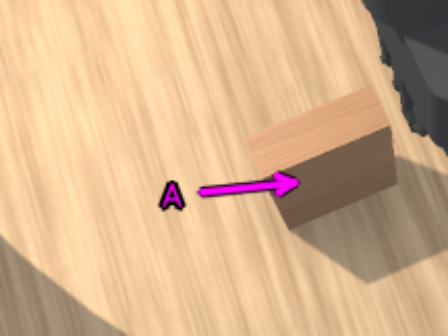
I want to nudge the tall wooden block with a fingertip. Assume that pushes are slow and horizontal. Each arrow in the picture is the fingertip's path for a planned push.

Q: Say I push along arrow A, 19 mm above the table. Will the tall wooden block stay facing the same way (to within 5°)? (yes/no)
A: yes
